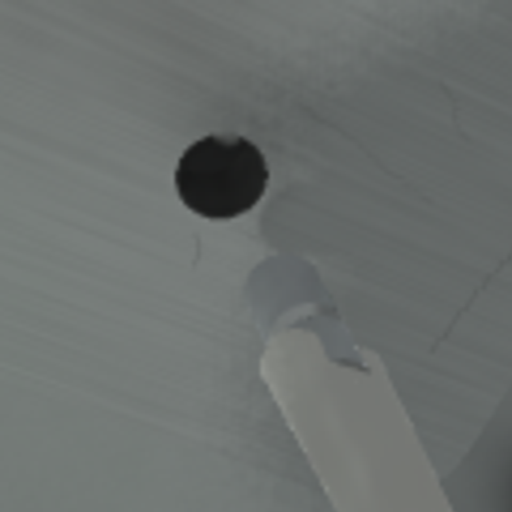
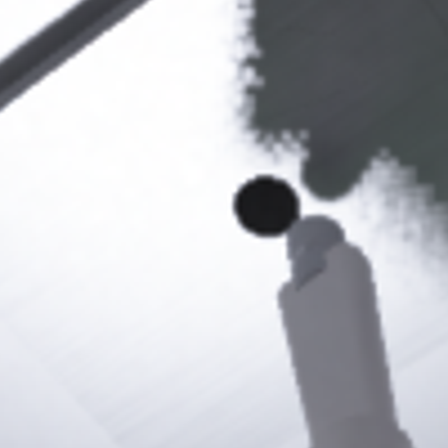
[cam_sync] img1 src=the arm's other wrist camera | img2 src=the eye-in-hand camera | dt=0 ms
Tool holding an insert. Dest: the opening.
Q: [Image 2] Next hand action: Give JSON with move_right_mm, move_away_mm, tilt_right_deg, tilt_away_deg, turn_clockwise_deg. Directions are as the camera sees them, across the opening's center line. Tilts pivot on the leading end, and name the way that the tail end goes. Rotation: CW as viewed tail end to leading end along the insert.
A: {"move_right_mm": -4.7, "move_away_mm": 0.9, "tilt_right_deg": -6, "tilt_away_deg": 4, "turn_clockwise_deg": 0}
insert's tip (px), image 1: (280, 286)
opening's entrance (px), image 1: (221, 177)
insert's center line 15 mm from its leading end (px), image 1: (349, 421)
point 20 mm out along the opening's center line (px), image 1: (281, 336)
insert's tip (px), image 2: (316, 241)
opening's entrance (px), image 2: (267, 207)
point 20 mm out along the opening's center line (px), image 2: (255, 311)
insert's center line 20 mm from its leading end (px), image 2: (335, 339)
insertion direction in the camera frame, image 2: [0.00, -0.62, 0.78]
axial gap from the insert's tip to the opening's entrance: 8 mm
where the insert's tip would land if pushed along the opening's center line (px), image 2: (318, 203)
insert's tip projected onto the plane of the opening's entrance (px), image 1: (257, 227)
